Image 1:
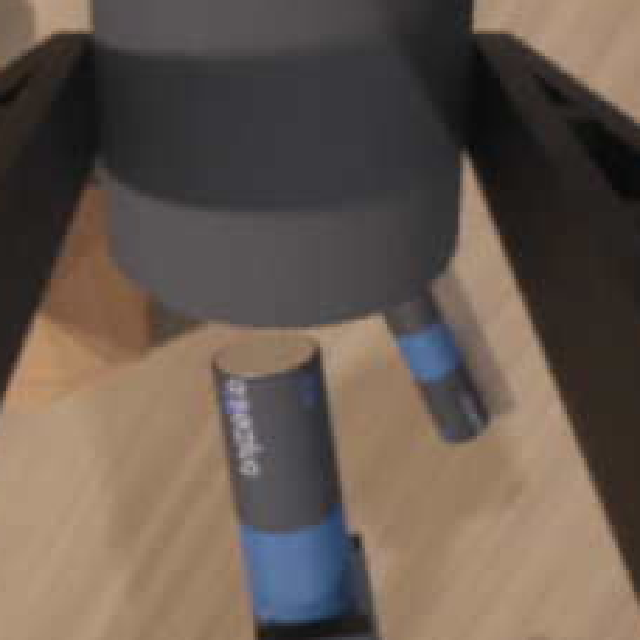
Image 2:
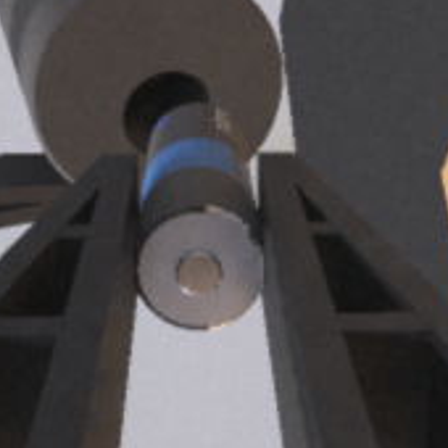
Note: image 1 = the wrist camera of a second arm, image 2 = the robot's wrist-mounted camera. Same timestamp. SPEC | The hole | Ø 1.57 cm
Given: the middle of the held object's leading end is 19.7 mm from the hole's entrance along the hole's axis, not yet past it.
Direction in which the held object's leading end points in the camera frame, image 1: [-0.14, -0.98, -0.16]
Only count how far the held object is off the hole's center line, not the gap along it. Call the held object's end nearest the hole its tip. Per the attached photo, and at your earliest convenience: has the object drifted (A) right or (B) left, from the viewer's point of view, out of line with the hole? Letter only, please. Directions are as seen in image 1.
A
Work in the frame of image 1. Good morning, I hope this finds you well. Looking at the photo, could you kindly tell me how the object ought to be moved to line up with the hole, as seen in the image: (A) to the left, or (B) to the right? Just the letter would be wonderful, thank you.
A
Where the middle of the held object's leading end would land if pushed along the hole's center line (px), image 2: (168, 103)
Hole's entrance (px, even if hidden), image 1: (246, 220)
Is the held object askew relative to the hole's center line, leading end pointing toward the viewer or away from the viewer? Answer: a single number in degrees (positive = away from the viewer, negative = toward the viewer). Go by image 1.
14
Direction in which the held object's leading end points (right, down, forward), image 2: [0.01, -0.27, 0.96]
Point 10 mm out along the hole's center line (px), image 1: (247, 289)
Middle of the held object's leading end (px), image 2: (197, 149)
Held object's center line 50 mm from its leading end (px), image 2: (199, 270)
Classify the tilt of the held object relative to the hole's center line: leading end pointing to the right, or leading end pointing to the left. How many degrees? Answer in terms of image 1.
Left, 8°
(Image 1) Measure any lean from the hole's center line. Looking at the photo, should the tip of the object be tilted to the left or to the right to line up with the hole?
To the right.
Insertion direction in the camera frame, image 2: [-0.23, -0.40, 0.89]
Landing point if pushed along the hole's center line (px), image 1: (264, 221)
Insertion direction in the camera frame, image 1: [0.00, -0.92, -0.40]
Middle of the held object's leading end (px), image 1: (265, 353)
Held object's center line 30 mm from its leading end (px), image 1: (298, 564)
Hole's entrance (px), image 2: (169, 116)
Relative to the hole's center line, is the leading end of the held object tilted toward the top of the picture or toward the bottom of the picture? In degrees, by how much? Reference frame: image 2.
Down, 8°
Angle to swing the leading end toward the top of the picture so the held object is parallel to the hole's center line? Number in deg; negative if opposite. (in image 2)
8
